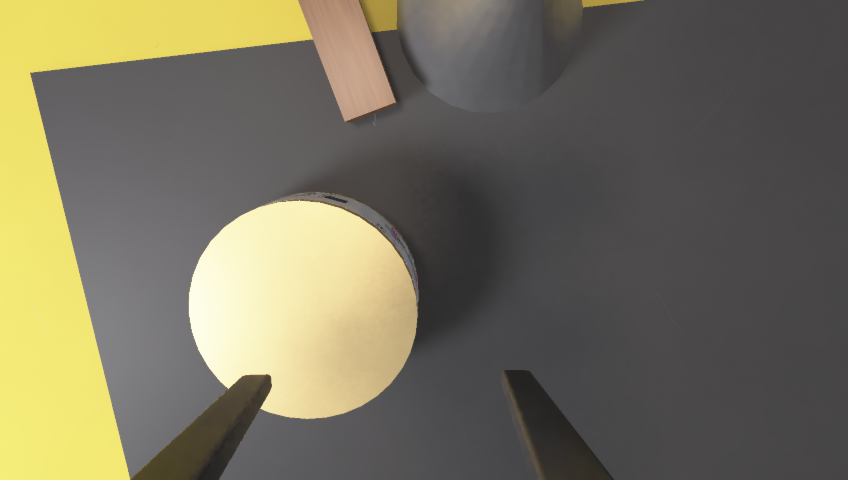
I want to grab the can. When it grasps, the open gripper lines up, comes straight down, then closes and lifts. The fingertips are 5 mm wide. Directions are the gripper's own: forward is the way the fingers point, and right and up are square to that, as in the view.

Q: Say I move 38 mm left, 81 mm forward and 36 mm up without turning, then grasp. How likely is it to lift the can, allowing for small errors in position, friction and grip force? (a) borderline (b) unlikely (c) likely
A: b

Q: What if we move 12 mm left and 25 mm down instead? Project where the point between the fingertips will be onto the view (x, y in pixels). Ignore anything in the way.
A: (342, 472)

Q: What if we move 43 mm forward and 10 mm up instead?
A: (394, 289)
